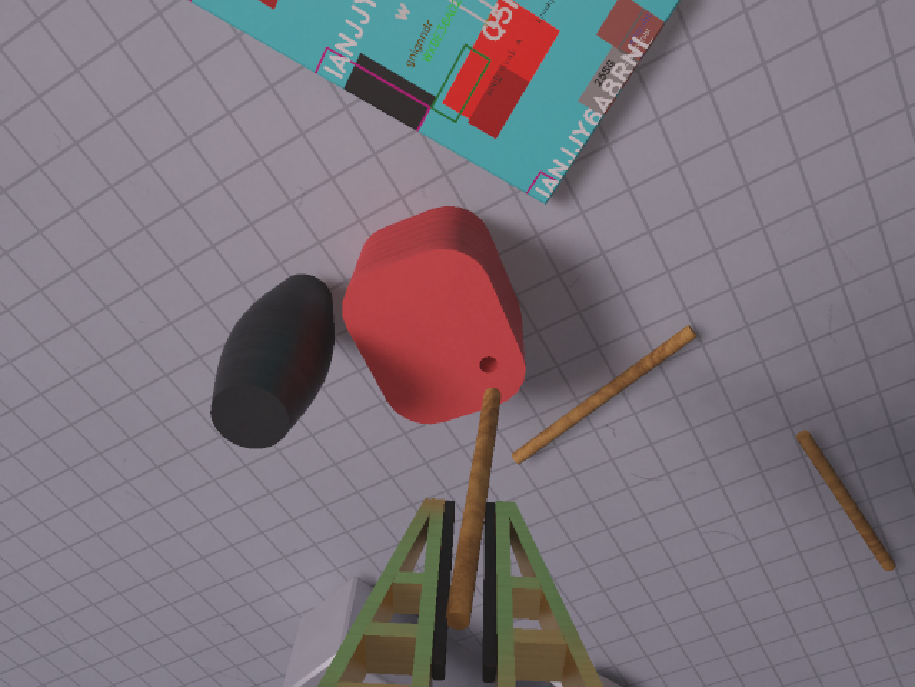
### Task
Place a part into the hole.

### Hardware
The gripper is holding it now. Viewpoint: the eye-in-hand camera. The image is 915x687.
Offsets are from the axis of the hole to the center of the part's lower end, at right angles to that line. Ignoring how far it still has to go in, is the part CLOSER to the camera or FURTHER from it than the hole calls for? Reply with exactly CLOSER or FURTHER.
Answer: FURTHER

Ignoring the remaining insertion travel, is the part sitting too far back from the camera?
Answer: Yes.

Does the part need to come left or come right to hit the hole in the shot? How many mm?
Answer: Left, 1.0 mm

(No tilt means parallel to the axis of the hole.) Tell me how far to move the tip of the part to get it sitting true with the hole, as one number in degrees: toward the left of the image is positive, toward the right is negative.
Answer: 5°

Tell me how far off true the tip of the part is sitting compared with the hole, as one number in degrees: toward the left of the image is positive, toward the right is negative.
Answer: -5°

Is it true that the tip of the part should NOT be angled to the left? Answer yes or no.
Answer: no
